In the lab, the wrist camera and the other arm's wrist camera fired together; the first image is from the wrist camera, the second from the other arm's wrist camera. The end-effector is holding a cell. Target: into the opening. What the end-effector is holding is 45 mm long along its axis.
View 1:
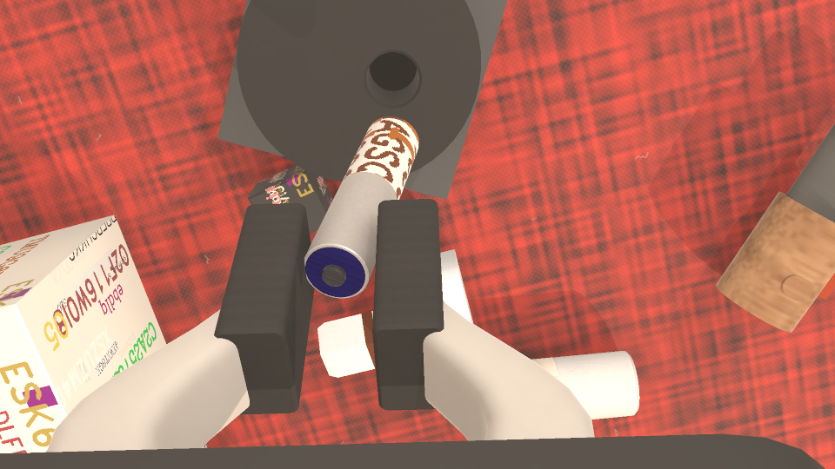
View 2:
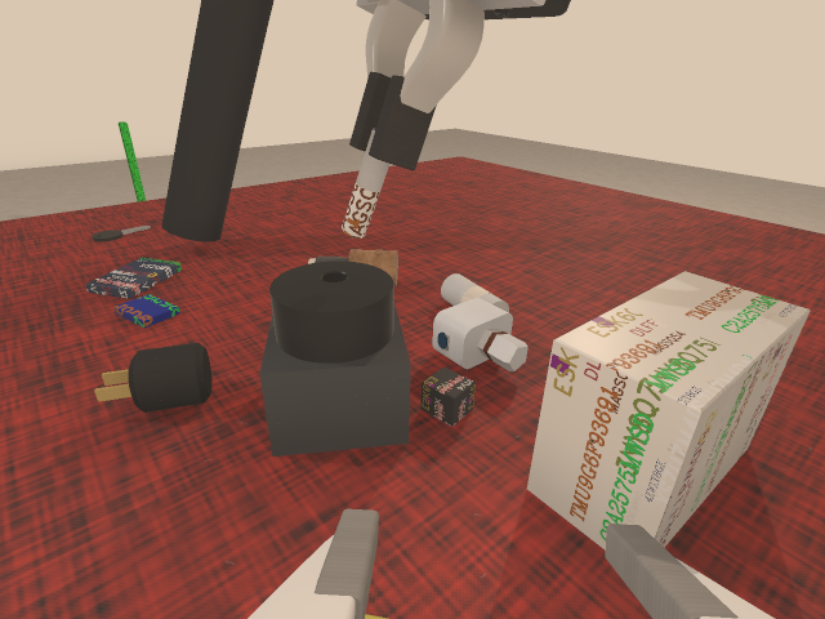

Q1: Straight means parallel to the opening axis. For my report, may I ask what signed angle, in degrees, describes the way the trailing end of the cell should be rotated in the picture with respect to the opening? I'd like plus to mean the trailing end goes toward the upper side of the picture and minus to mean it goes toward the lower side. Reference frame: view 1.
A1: +16°

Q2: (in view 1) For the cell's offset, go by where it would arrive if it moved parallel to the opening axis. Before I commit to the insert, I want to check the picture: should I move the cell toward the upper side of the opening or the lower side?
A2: Move it toward the upper side in the picture.

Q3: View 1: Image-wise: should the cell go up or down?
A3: Up

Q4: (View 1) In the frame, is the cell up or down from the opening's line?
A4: It's down from the line in the frame.

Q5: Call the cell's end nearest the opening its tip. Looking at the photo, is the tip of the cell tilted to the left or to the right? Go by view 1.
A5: To the right.
